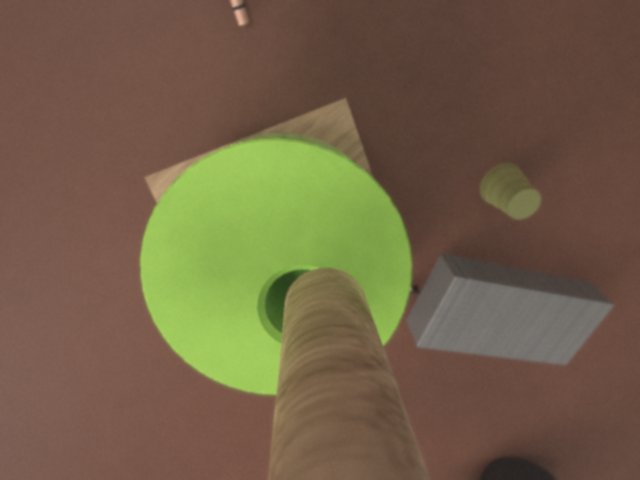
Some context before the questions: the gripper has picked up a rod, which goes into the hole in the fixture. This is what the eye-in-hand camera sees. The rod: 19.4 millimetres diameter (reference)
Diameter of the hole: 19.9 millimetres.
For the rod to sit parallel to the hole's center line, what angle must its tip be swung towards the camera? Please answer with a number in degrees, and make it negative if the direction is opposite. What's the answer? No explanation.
0.0
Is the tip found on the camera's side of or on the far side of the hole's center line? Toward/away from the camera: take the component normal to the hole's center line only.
Camera's side
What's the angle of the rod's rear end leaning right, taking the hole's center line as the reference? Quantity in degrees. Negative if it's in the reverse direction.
0.0
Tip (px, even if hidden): (325,304)
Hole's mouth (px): (302,307)
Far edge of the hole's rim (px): (304,342)
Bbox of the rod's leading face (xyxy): [289, 270, 361, 337]
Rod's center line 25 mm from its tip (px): (332,358)
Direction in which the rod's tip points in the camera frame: [-0.04, -0.26, 0.96]
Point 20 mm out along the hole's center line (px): (302,345)
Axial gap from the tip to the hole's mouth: 9 mm
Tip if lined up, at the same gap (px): (302,322)
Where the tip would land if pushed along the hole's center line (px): (324,290)
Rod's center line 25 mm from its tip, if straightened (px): (332,358)
